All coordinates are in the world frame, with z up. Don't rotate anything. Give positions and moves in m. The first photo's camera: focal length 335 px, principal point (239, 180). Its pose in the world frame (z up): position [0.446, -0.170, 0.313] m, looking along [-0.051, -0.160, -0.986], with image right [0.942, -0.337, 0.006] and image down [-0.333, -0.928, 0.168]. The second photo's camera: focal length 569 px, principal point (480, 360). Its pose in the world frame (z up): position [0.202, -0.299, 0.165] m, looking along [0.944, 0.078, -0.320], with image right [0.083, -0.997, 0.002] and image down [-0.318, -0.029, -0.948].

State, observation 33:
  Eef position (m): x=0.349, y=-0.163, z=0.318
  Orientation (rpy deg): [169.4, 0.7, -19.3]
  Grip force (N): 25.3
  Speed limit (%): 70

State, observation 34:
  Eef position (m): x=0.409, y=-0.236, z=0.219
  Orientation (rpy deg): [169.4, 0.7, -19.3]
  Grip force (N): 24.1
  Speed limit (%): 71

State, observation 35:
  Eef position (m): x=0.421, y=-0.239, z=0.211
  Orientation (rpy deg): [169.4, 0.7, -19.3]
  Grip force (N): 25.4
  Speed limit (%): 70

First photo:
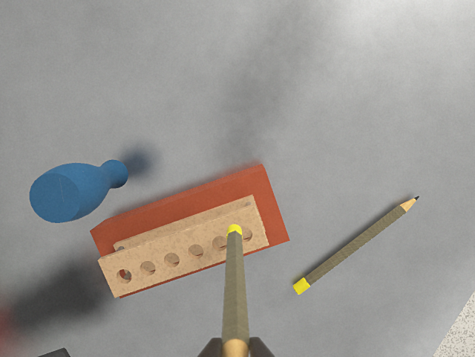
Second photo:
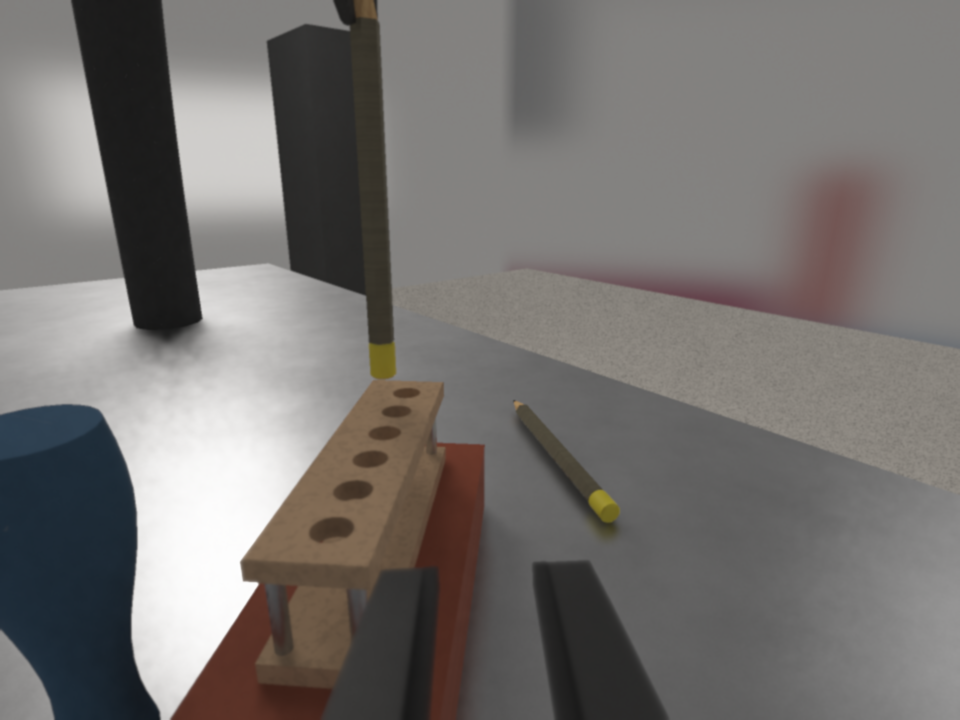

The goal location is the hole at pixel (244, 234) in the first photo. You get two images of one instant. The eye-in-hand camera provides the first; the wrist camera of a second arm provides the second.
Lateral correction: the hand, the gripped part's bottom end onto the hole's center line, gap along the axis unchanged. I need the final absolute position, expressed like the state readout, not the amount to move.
x=0.426, y=-0.247, z=0.211
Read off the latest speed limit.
70%
